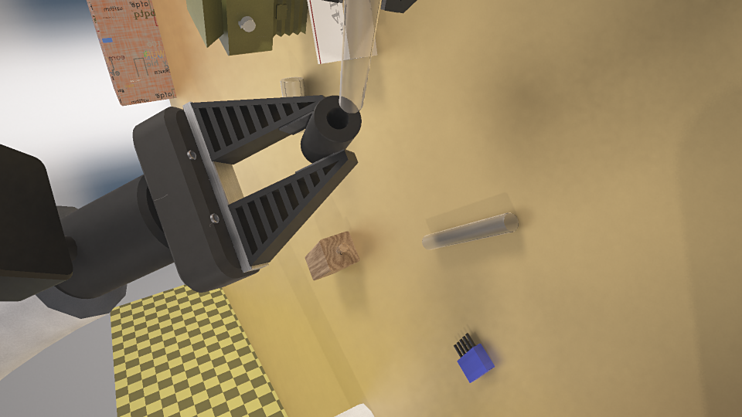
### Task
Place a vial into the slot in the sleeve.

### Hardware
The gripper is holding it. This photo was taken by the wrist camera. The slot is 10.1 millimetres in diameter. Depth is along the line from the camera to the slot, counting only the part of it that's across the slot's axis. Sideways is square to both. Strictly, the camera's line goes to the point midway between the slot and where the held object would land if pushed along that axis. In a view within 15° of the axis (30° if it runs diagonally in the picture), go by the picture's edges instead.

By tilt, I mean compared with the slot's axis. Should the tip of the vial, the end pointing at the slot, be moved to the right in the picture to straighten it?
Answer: No

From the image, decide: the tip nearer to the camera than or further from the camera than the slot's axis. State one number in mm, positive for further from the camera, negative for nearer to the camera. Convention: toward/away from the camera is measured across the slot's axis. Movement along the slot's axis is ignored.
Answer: -2.6
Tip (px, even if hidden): [351, 103]
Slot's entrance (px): [337, 118]
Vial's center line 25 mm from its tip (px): [355, 69]
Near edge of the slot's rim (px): [332, 127]
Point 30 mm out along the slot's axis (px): [354, 89]
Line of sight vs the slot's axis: 25°
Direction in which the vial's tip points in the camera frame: [-0.10, 0.23, 0.97]
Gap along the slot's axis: 24.3 mm
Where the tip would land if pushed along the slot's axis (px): [337, 124]
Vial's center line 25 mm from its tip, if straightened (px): [369, 74]
